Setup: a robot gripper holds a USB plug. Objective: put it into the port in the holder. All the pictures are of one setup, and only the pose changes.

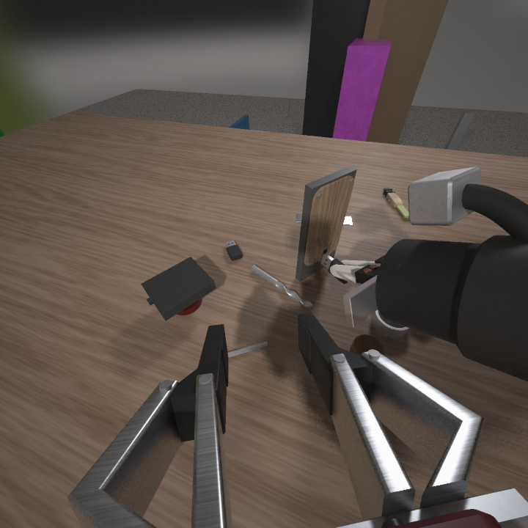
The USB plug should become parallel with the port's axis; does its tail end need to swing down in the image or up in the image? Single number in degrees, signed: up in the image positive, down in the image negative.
0.0
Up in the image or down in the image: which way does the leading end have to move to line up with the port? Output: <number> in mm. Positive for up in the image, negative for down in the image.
4
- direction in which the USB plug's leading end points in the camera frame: [-0.57, -0.59, 0.57]
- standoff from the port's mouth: 2 mm

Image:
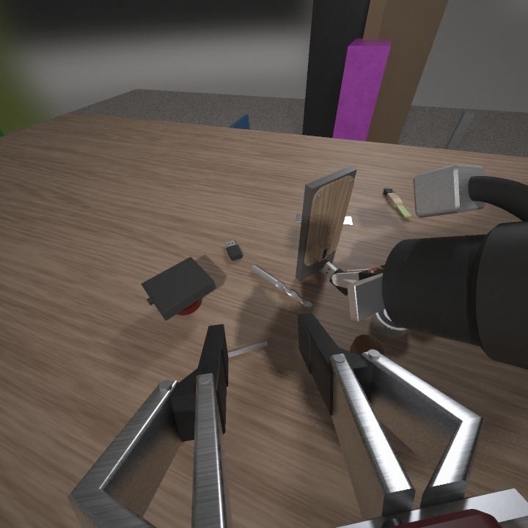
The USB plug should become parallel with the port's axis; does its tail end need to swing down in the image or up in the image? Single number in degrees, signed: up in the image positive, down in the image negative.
3.1
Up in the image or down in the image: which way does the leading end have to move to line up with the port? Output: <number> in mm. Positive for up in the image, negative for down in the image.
9
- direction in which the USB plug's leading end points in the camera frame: [-0.61, -0.66, 0.44]
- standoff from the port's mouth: 13 mm
